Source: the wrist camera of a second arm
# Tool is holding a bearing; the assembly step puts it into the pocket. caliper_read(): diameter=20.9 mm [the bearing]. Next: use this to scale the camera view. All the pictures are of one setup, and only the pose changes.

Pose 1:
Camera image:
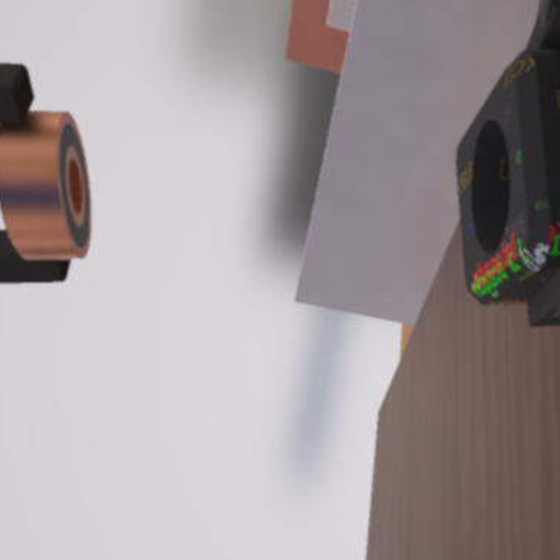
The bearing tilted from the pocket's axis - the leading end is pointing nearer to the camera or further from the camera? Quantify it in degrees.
0°
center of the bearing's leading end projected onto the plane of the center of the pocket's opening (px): (489, 188)
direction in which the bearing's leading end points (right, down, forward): [0.97, -0.05, 0.24]

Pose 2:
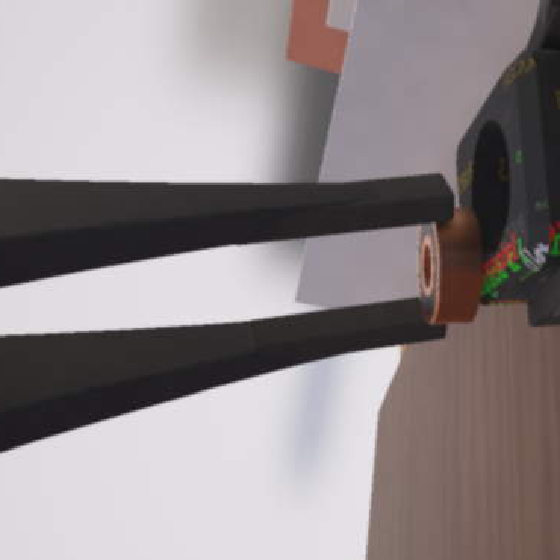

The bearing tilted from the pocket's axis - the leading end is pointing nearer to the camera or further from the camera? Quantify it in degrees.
nearer, 2°
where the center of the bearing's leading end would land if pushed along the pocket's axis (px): (472, 265)
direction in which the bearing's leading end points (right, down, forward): [0.97, -0.04, 0.22]
